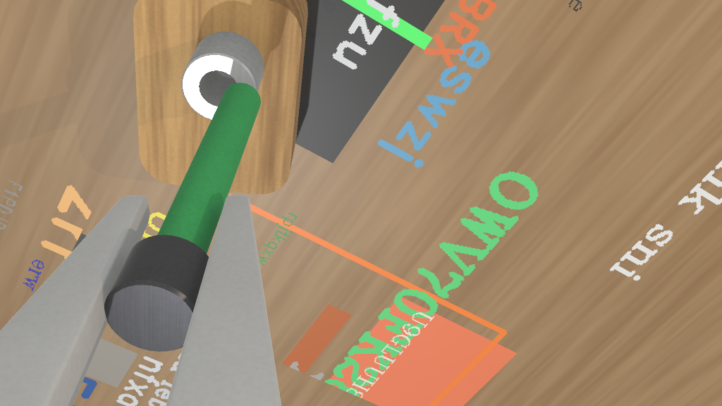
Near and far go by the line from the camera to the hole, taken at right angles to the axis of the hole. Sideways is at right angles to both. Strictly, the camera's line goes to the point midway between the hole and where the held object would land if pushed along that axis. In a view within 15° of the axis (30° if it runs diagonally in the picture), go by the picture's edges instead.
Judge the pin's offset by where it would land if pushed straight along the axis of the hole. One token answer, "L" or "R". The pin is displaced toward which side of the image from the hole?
R

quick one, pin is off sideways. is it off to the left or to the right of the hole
to the right
